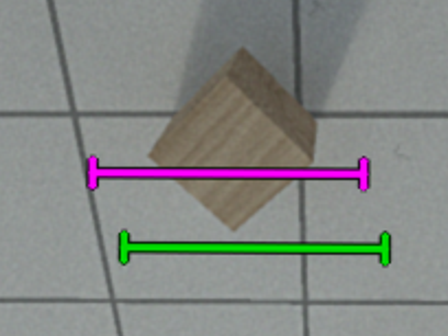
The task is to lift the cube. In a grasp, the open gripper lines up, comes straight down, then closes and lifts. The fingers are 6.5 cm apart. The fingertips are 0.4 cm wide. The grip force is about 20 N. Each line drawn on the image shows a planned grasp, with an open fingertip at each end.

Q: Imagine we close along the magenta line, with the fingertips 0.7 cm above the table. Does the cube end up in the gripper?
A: No.
